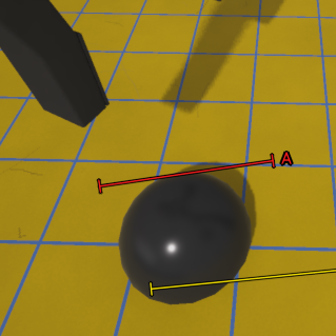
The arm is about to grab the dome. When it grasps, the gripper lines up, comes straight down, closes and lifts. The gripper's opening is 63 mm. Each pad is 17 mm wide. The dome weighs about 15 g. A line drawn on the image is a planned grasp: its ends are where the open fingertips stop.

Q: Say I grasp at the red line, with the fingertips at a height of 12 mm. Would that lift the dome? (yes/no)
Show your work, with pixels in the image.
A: Open fingertips: [99, 186] and [272, 160]
Way in: clear.
The fingers overlap it by 8 mm from their tips.
They meet a corner or a slope.
That's too steep for friction to hold.
Answer: no
